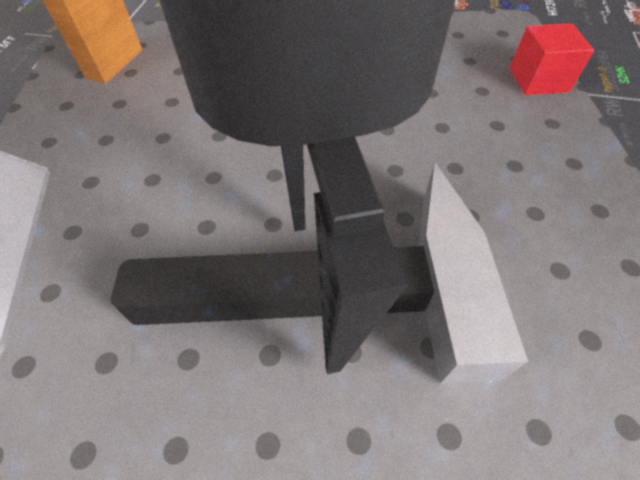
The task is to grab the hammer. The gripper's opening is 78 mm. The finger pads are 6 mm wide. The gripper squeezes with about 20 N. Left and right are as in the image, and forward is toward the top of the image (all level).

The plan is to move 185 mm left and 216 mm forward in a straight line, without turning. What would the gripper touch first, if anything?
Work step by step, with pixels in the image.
Path of the gripper's tip: [314, 291] to [90, 54]
Height above the table: 12 mm to 12 mm
After 37 mm, a finger hits the hammer at [287, 298].
Answer: The hammer
